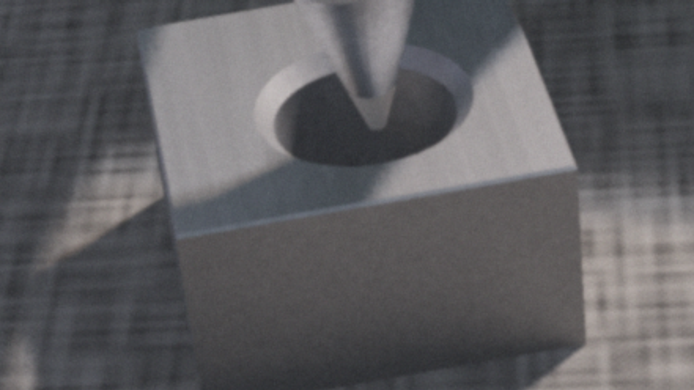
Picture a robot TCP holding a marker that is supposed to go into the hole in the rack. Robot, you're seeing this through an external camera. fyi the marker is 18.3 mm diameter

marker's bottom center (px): x=377, y=124
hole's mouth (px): x=363, y=102
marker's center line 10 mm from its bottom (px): x=366, y=51
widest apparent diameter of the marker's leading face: 17 px
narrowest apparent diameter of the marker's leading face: 11 px
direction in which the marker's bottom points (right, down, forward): [0.16, 0.69, 0.70]
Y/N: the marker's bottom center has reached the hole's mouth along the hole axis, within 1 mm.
yes
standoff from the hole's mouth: 0.2 mm
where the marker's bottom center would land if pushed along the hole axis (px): x=377, y=126
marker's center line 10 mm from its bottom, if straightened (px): x=369, y=45
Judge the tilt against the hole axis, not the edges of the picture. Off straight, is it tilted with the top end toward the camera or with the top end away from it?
Top toward
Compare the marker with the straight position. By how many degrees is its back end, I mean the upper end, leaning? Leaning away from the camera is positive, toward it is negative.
-5.6°
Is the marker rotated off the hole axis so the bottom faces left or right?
right
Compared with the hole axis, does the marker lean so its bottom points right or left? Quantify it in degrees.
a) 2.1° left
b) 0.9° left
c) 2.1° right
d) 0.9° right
c
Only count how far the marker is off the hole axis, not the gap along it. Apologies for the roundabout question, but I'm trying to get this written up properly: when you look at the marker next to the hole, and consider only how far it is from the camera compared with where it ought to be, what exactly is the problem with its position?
It's too close to the camera
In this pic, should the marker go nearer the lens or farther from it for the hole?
Farther
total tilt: 6.0°
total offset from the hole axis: 5.0 mm
